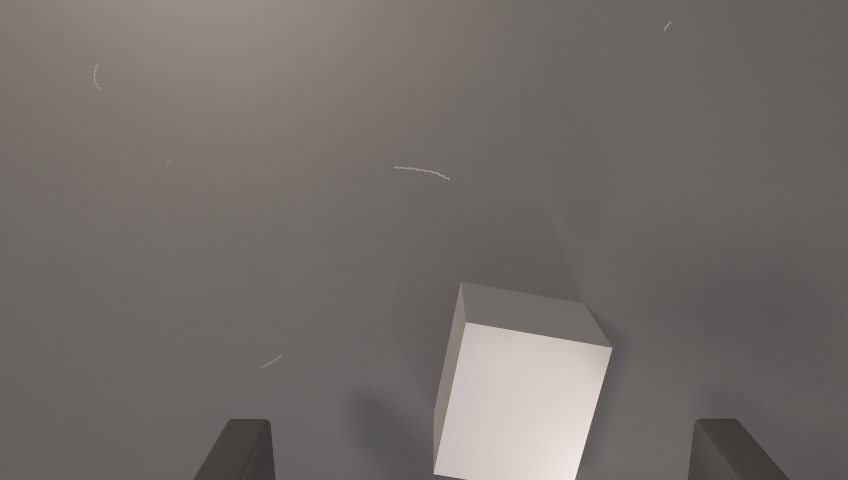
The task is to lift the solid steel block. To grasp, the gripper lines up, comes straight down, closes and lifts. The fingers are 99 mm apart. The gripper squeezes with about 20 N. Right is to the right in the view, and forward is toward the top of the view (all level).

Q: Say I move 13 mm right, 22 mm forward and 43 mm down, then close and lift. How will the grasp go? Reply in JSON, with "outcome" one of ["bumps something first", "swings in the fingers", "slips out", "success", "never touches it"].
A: {"outcome": "success"}

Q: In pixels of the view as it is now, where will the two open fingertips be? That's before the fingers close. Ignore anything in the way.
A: (350, 304) and (685, 302)

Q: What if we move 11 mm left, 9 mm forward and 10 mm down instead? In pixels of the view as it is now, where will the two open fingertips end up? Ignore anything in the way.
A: (237, 399) and (632, 398)

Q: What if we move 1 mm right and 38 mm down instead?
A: (307, 377) and (640, 377)
